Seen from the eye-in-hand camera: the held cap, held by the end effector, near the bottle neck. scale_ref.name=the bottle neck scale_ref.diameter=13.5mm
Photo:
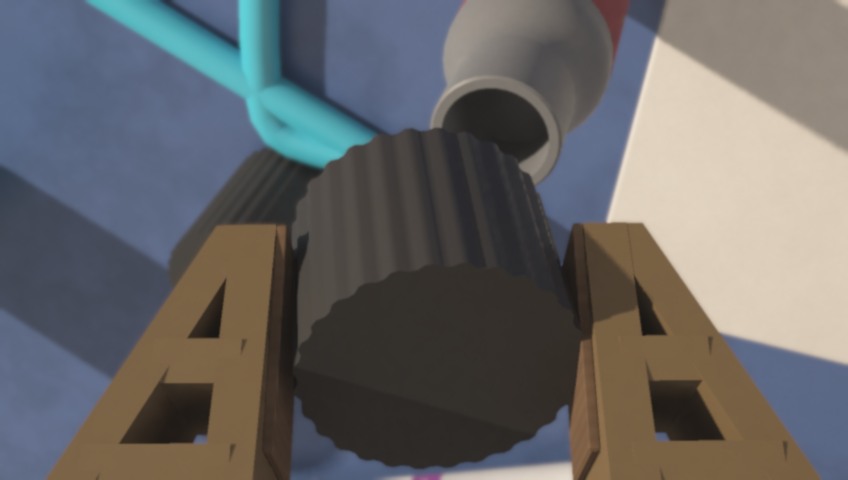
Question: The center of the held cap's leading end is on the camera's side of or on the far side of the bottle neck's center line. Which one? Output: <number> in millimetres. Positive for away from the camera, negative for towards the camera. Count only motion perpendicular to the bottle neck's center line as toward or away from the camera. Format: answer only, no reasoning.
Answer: -4
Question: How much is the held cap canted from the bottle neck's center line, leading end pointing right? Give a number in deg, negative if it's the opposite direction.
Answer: -21
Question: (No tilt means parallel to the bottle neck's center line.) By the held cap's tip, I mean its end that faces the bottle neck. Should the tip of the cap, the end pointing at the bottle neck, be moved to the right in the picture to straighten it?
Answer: Yes
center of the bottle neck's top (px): (494, 138)
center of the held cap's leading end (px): (418, 233)
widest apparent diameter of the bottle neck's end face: 134 px
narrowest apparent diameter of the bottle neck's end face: 117 px
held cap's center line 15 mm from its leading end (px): (439, 369)
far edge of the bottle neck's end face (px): (471, 189)
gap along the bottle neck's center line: 25 mm
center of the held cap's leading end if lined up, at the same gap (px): (435, 280)
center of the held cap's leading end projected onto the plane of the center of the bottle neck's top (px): (482, 98)
